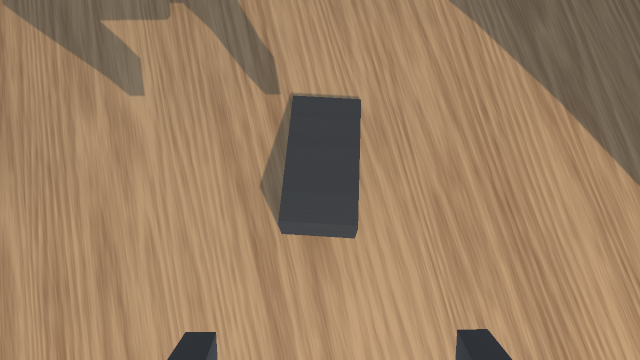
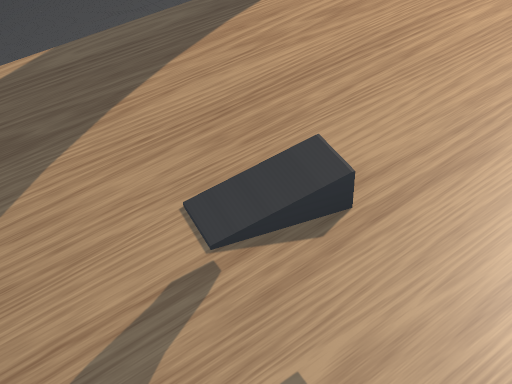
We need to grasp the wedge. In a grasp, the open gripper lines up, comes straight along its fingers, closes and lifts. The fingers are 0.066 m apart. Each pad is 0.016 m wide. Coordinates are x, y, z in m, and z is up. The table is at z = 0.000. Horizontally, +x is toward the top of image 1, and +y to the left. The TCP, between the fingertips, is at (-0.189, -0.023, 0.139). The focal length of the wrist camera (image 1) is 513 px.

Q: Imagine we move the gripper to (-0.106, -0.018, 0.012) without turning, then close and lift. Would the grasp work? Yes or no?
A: Yes

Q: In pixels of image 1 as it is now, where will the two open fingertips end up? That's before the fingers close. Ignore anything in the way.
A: (261, 193) and (379, 192)

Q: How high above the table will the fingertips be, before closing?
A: 0.012 m

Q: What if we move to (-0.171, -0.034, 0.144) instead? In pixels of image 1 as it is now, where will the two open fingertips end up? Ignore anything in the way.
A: (260, 288) and (496, 285)

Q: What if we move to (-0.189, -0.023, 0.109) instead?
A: (235, 354) and (432, 352)

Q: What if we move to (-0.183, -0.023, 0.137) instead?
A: (220, 335) and (452, 332)

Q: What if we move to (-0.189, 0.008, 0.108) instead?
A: (143, 354) and (340, 352)

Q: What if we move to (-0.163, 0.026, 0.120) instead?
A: (84, 270) and (285, 268)
